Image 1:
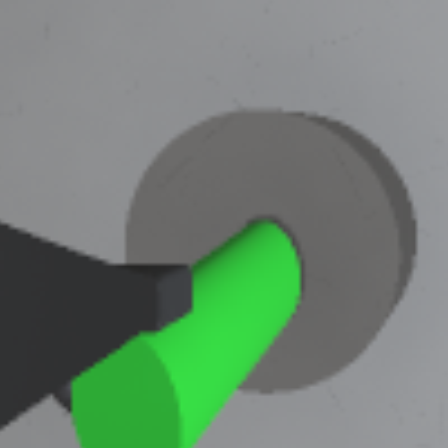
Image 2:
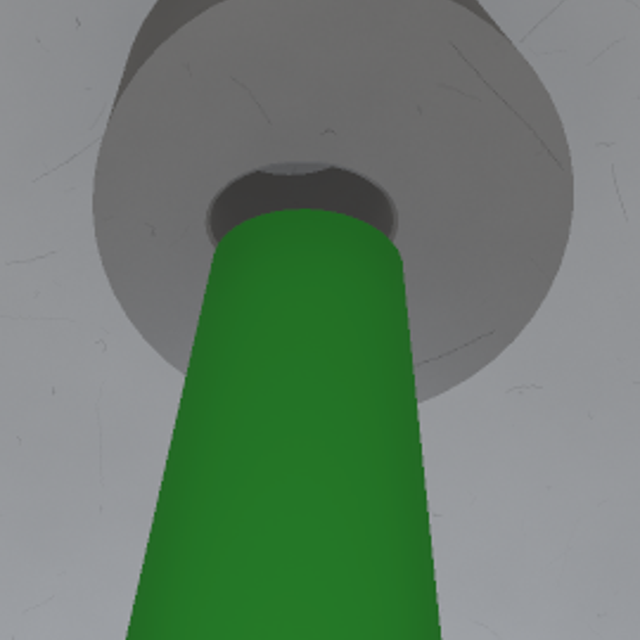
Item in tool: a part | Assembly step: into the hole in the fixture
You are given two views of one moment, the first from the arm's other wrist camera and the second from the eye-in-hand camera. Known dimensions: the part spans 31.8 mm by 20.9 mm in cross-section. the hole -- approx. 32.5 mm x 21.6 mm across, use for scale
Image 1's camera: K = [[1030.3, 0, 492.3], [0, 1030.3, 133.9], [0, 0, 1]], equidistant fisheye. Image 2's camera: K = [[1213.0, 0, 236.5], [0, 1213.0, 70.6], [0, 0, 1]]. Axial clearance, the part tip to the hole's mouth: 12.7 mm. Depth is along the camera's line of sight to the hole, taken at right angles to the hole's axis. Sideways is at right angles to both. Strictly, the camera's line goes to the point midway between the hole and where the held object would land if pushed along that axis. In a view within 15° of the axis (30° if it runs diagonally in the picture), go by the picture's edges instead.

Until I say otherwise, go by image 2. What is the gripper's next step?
Swing the part's rear end 5 degrees to the right, pivoting on its tip. Shift the part 2.4 mm nearer to the camera. Then guide it straight in.

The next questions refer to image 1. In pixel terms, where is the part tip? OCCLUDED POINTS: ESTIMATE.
(264, 276)

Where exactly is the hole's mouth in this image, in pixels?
(266, 271)

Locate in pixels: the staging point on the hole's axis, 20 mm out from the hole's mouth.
(249, 281)

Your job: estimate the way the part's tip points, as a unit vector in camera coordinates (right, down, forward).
[0.00, -0.08, 1.00]

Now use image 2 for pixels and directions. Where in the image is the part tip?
(307, 266)

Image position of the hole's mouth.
(301, 222)

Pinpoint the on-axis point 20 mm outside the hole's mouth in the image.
(308, 273)

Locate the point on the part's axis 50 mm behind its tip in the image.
(296, 444)

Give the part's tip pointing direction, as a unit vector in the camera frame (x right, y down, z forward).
[0.08, -0.30, 0.95]

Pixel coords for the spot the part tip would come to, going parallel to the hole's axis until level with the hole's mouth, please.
(303, 235)

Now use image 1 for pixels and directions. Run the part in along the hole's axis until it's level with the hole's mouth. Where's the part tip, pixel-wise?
(274, 270)

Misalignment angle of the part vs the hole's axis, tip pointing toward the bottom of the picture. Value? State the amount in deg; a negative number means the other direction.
-5
